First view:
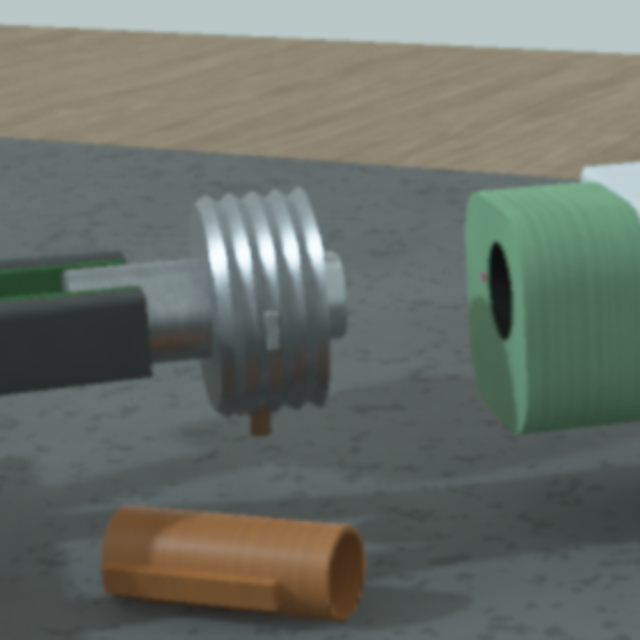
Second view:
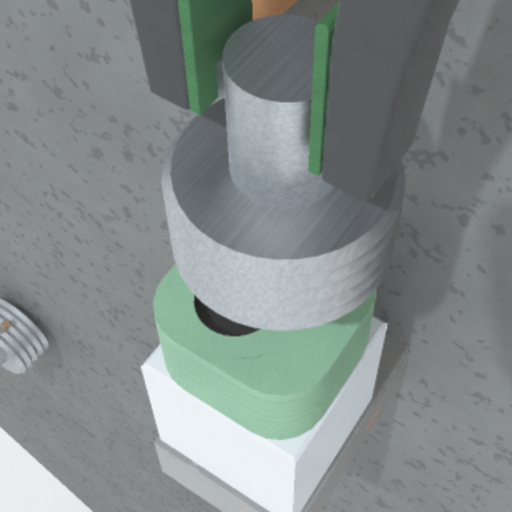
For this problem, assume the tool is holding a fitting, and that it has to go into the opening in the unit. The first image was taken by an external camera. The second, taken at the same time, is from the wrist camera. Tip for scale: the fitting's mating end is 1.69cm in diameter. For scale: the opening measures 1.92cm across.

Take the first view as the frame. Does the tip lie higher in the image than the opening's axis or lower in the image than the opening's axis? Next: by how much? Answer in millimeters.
Higher, 2.2 mm

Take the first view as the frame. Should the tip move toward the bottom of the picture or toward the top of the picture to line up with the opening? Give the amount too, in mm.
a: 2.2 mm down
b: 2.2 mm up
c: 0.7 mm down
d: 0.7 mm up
a

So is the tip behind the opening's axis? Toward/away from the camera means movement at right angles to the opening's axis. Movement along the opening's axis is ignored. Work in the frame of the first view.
Yes

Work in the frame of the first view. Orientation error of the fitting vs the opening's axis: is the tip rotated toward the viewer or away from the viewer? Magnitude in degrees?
0.0°
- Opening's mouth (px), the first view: [500, 290]
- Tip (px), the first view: [339, 295]
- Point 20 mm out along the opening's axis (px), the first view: [398, 301]
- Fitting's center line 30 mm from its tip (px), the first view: [183, 310]
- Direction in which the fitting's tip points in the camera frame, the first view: [0.97, -0.11, 0.23]
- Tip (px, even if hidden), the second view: [283, 249]
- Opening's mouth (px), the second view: [236, 298]
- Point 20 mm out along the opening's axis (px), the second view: [233, 249]
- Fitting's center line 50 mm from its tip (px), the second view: [286, 64]
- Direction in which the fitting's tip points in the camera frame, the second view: [-0.06, 0.62, 0.78]
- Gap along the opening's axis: 29.0 mm
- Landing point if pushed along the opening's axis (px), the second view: [282, 321]
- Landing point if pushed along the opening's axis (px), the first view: [484, 280]

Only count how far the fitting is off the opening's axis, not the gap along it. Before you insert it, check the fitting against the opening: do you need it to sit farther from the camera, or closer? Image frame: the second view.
Farther

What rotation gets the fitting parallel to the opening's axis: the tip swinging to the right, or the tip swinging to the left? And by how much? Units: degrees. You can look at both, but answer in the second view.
0.0°
